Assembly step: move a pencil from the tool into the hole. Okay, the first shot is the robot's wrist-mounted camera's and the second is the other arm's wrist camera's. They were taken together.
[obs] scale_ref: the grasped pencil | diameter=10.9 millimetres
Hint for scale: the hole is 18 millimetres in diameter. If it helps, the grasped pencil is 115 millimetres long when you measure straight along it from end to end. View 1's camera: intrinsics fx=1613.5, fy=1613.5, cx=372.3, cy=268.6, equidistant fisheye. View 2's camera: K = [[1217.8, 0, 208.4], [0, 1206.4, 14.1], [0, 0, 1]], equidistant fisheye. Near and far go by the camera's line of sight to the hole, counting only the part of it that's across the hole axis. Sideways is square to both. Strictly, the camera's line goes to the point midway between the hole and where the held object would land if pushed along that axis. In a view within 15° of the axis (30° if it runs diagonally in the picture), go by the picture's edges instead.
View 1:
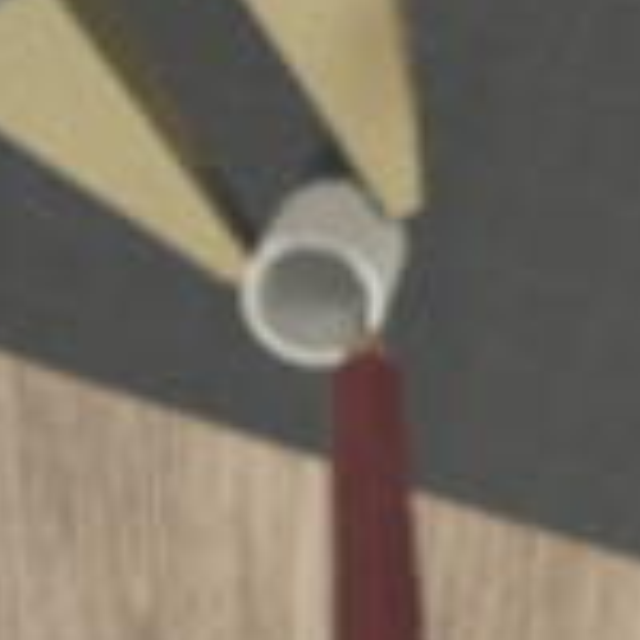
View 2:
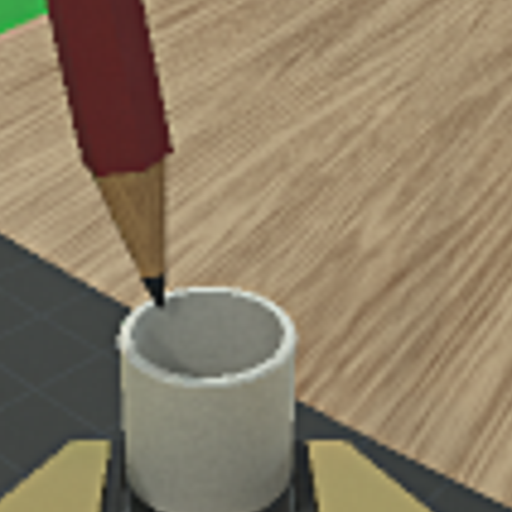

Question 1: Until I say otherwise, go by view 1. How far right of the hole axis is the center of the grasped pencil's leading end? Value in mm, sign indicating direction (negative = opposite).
7.6
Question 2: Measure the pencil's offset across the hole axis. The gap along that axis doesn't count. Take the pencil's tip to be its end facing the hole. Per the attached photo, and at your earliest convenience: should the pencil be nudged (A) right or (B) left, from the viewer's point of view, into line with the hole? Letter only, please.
B
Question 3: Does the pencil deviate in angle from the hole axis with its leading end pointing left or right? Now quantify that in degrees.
Left, 10°
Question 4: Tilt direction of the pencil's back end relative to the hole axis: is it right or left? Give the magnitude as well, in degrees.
Right, 10°
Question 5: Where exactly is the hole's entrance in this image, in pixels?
(311, 301)
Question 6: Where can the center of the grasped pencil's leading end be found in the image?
(361, 317)
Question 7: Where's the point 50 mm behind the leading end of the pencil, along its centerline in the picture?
(370, 507)
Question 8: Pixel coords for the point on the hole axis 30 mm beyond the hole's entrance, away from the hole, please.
(266, 401)
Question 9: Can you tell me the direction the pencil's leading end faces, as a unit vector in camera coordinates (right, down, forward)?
[-0.03, -0.43, 0.90]
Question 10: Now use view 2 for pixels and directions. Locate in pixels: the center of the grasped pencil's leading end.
(160, 306)
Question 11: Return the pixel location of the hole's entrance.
(207, 332)
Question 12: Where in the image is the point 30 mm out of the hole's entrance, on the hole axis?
(205, 101)
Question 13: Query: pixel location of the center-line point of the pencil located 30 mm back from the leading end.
(109, 76)
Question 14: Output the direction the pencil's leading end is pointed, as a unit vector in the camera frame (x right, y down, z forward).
[0.18, 0.95, 0.25]
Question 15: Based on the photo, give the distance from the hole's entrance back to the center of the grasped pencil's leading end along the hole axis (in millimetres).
0.2 mm
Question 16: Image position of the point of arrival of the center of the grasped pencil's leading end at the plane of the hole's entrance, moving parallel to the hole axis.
(160, 308)
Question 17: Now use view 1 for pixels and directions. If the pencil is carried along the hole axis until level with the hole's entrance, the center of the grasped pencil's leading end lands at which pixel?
(361, 316)
